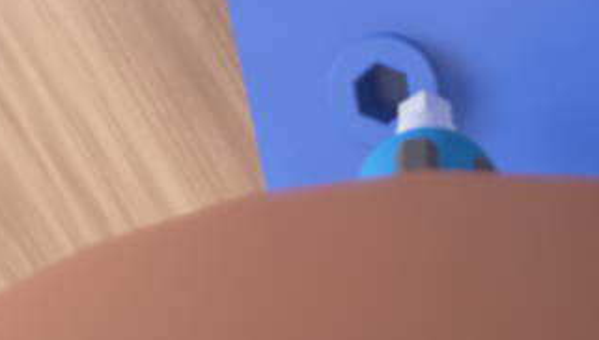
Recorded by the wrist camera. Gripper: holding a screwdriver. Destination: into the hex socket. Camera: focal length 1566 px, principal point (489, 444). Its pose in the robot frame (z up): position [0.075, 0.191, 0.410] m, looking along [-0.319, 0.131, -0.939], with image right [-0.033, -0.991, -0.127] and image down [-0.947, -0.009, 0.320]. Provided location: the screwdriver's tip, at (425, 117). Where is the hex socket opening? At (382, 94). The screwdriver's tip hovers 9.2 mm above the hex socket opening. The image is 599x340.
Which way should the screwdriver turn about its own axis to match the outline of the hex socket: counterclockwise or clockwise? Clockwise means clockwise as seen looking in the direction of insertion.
Counterclockwise
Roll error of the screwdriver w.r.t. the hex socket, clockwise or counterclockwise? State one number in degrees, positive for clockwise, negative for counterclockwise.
8
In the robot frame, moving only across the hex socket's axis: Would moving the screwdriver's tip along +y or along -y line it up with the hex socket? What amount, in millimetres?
+y, 7.2 mm
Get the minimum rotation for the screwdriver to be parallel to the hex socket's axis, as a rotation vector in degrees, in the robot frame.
[-10, 8, 0]
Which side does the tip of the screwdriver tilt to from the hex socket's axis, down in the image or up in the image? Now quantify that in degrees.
Up, 7°
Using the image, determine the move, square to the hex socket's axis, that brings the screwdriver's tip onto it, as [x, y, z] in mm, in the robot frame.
[2.1, 7.2, 0.0]
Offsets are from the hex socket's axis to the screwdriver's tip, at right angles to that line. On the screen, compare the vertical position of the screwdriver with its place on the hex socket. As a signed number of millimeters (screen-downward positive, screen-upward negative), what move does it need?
-1.8 mm
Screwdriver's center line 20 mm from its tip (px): (427, 162)
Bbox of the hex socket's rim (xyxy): [354, 64, 410, 123]
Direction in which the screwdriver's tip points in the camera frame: [-0.05, -0.44, 0.90]
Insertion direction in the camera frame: [0.13, -0.32, 0.94]
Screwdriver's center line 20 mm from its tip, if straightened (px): (396, 139)
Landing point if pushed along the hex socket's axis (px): (437, 109)
